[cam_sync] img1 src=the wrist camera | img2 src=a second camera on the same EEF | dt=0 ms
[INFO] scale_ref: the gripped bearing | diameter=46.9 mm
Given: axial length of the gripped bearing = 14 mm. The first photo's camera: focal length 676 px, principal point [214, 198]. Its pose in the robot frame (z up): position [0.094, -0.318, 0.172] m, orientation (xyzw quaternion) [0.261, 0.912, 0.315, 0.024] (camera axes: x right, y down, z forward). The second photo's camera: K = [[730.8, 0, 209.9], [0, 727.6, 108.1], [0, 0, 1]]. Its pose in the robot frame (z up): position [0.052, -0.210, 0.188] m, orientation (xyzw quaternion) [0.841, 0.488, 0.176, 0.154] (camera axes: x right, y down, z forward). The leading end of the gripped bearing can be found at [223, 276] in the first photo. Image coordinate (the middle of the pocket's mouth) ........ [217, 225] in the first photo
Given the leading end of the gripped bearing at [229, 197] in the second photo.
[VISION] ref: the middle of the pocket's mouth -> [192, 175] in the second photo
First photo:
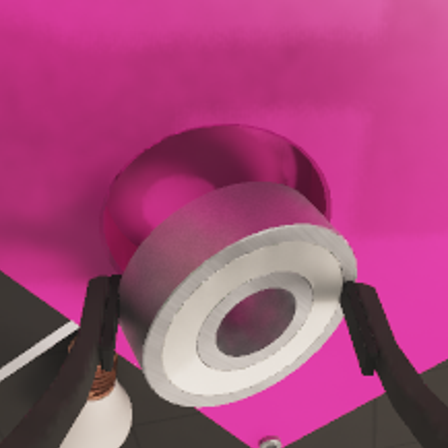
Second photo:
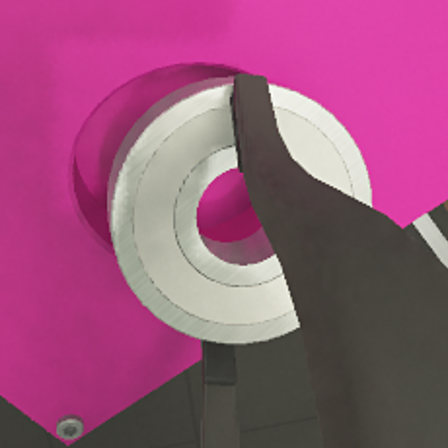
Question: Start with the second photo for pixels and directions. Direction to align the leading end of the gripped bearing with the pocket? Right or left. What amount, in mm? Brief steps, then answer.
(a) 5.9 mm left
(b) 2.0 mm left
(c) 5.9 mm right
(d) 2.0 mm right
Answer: Leading end at [229, 197], pocket at [192, 175]
Gap along the axis ≈ 9.3 mm
Pushed straight in, it lands at [221, 173]
Its miss has a component of 29.1 px right
Scale that way ≈ 4.91 px/mm
Offset = 29.1 / 4.91 = 5.9 mm
Final answer: a
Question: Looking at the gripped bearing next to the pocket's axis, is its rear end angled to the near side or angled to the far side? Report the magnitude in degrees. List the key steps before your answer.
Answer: Leading end at [229, 197]
10 mm back along its center line: [241, 210]
If it were straight, that would be at [238, 227]
The difference has a component of 14.0 px to the near side
At about 4.54 px/mm, that's 14.0 / 4.54 = 3.1 mm
Its rear end leans asin(3.1 / 10) = 18° that way, so its leading end points to the far side
Final answer: Near side, 18°
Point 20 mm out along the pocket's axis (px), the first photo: [230, 290]
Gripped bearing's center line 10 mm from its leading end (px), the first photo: [246, 308]
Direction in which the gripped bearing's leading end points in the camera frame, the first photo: [-0.44, -0.56, 0.70]
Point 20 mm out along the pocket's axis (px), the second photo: [206, 232]
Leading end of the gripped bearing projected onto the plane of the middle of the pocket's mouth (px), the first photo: [218, 247]
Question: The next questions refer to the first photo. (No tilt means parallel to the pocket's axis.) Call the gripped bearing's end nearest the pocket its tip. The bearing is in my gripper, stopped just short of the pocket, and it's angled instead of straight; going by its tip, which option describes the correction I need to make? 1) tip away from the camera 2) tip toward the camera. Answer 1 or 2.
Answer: 1
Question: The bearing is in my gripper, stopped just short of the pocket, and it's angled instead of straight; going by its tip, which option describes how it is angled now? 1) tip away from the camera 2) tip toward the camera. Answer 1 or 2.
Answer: 2
